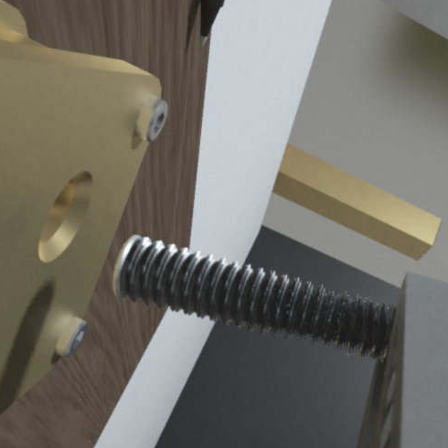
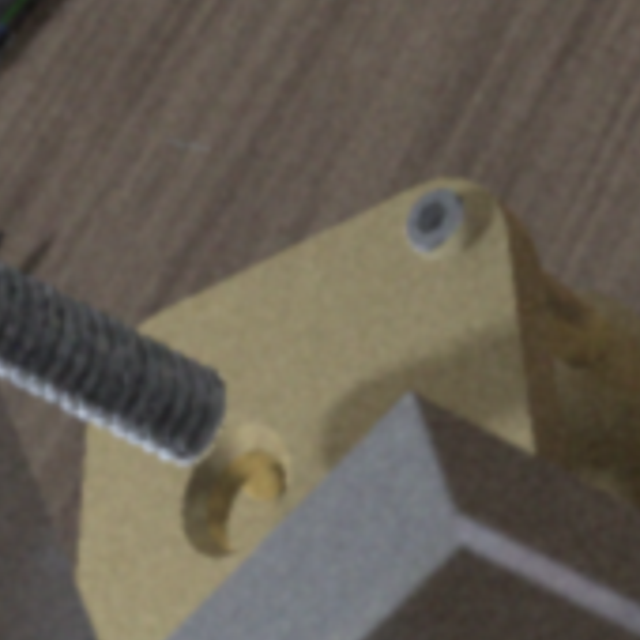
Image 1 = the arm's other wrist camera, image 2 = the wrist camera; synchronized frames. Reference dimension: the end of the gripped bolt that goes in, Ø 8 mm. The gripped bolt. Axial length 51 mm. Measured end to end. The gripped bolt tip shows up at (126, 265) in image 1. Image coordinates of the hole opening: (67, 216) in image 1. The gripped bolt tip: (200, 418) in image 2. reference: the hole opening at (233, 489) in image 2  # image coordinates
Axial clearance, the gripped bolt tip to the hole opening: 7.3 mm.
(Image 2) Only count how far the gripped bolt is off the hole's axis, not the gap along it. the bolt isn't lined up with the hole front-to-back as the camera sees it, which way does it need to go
back, away from the camera

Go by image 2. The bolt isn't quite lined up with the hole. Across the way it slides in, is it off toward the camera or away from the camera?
toward

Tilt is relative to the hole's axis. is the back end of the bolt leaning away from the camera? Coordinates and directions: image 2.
yes

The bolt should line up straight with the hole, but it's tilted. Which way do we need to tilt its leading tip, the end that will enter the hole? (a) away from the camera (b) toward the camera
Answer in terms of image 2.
a

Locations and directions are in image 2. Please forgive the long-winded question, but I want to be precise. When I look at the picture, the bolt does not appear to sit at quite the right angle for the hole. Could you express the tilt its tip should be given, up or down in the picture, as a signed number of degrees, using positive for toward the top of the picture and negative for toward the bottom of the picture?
-8°
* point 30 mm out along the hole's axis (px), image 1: (314, 322)
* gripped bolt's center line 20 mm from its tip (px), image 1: (293, 309)
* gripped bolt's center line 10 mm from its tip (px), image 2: (95, 365)
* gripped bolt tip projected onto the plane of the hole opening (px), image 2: (263, 464)
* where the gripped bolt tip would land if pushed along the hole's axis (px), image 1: (62, 239)
